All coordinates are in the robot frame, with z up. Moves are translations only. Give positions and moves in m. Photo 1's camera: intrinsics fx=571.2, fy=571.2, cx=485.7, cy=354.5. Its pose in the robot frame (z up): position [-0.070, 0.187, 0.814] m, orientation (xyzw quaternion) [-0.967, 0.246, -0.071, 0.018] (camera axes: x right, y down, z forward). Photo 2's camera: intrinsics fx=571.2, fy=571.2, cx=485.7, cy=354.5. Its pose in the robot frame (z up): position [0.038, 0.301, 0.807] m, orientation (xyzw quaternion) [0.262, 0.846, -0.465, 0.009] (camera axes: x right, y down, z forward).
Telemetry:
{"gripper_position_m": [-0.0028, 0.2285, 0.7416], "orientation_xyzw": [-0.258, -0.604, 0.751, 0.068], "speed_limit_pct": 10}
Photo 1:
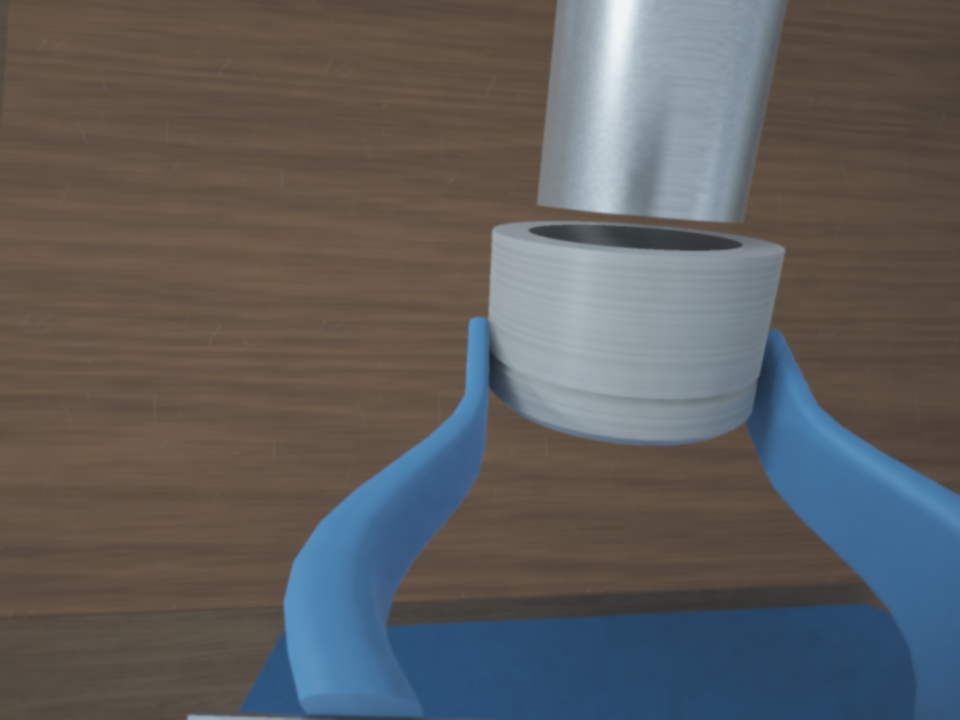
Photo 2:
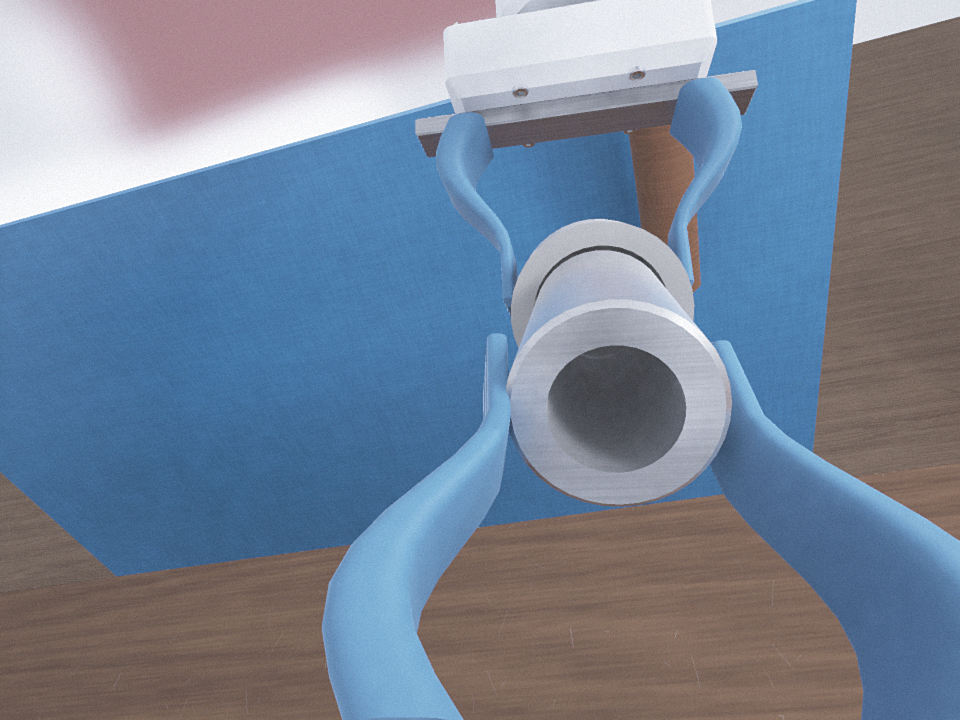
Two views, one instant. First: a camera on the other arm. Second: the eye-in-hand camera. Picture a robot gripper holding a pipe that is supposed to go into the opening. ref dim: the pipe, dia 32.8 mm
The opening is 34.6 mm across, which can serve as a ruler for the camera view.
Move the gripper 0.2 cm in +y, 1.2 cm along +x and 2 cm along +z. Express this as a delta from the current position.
[0.0120, 0.0020, 0.0200]
